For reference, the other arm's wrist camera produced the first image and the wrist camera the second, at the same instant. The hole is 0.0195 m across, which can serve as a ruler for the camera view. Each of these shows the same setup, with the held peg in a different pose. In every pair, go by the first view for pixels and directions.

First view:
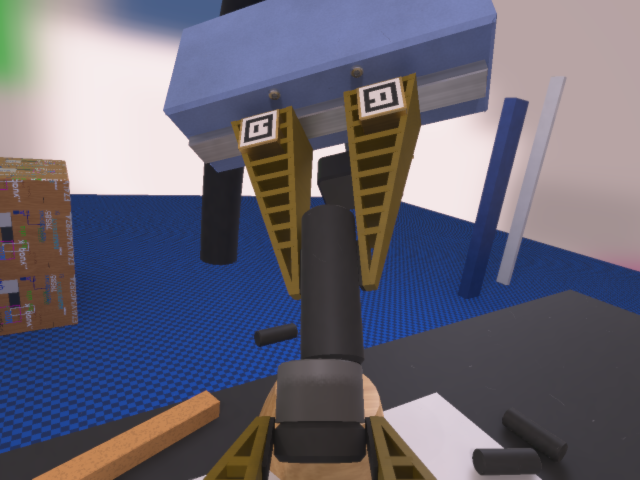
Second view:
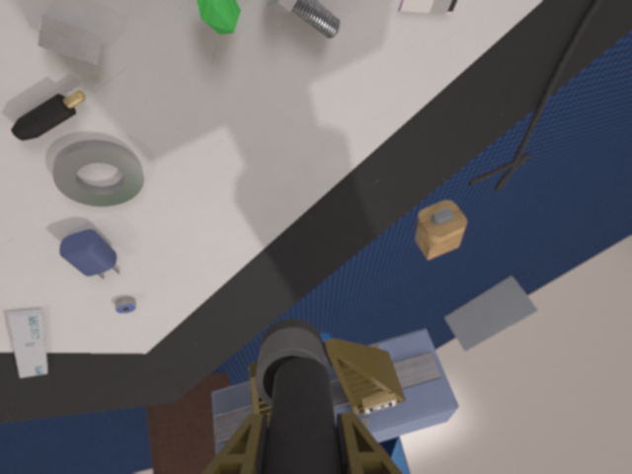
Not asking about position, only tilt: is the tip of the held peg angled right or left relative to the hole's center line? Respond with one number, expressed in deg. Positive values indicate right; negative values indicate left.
+1.0

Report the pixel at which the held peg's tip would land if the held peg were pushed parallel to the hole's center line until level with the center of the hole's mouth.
(332, 366)

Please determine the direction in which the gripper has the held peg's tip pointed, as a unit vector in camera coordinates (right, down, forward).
[0.02, 0.88, -0.47]

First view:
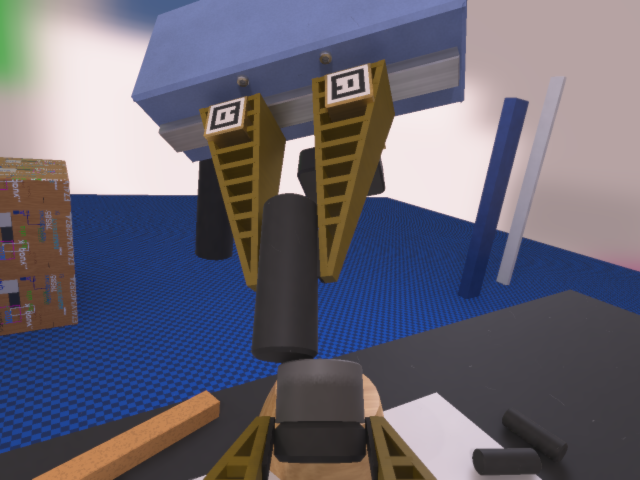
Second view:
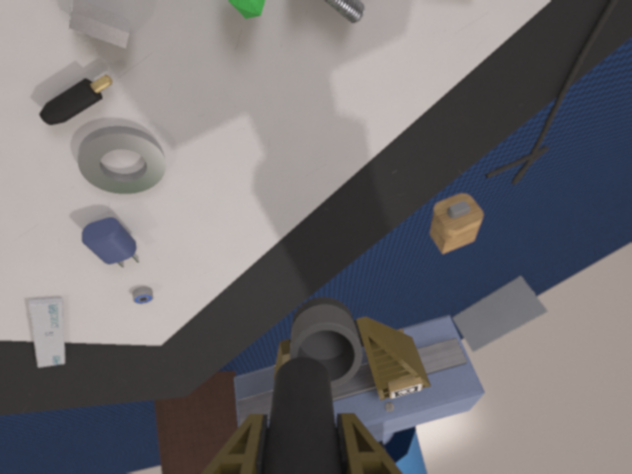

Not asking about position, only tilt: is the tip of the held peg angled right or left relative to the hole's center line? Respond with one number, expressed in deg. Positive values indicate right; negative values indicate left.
0.0

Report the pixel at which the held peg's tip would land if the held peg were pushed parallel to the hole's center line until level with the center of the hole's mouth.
(284, 363)

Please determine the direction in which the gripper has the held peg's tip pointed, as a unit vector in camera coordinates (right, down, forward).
[0.00, 0.88, -0.47]

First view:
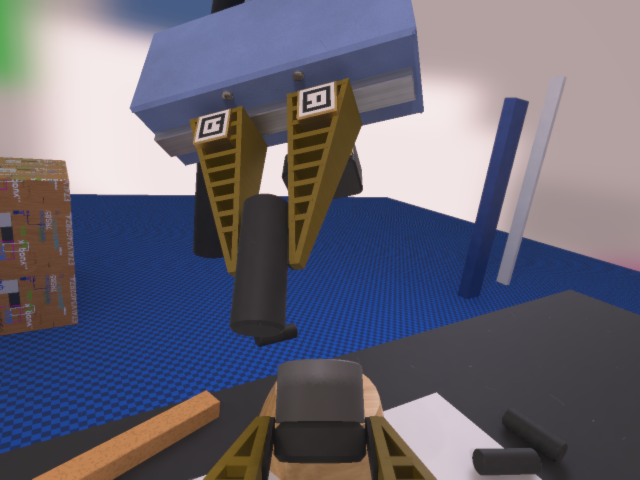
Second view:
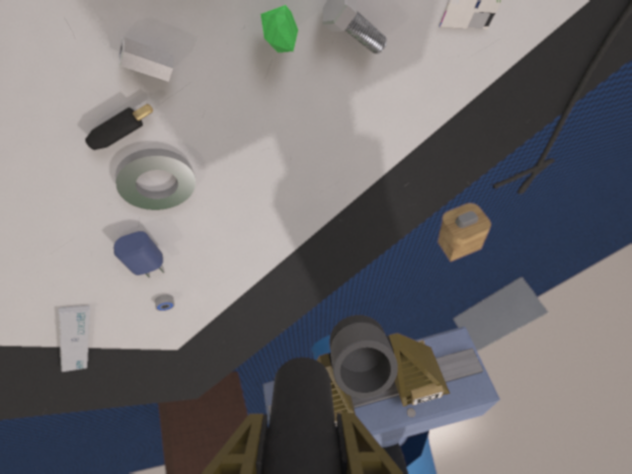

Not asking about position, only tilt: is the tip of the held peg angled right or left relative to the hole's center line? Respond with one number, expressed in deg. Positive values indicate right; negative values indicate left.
0.0

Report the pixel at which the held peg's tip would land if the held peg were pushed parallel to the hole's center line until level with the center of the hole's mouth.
(253, 373)

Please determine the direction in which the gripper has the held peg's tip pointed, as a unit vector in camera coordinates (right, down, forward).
[0.00, 0.88, -0.47]
